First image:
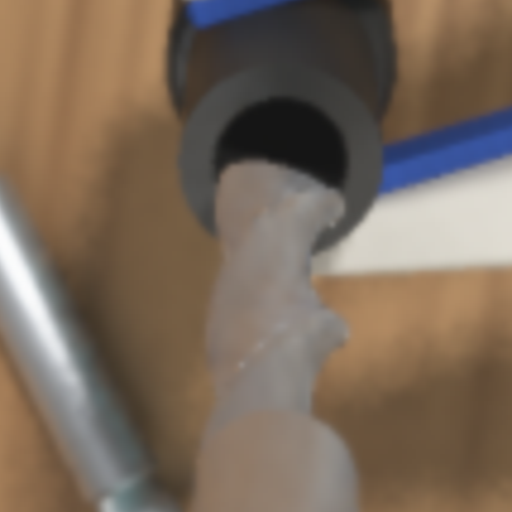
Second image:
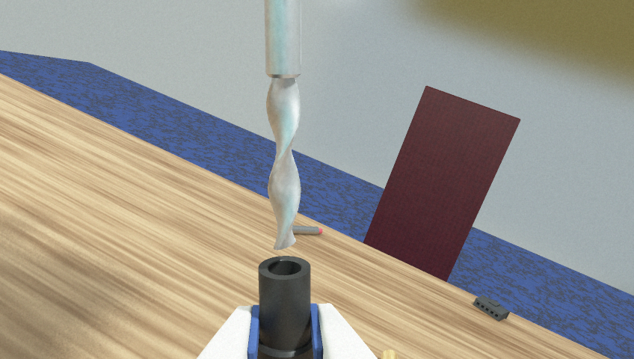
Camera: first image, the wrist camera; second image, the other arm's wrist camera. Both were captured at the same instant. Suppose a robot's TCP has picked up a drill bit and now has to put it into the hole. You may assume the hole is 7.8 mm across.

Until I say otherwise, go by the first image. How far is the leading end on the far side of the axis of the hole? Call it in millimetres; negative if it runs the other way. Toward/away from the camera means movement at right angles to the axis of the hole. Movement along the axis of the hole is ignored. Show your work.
The first image: leading end at [280, 194], hole at [281, 163]
The second image: leading end at [284, 244], hole at [284, 267]
Let g be the gap along the axis, d the offset away from the first image's camera, and s the offset to the right in the first image
s ≈ 0.0 mm
In the first image it looks 1.8 mm out along the axis: 0.33 g + 0.94 d = 1.8
In the second image it looks 5.1 mm out along the axis: 0.9 g + 0.14 d - 0.42 s = 5.1
Solving: g = 5.7 mm, d = -0.1 mm
So: -0.1
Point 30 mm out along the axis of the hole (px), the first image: [280, 363]
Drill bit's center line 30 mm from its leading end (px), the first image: [276, 409]
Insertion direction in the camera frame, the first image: [-0.07, -0.25, 0.97]
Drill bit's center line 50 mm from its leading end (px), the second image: [282, 14]
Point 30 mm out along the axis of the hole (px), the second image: [283, 140]
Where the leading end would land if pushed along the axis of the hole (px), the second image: [284, 267]
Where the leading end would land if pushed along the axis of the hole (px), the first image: [281, 161]
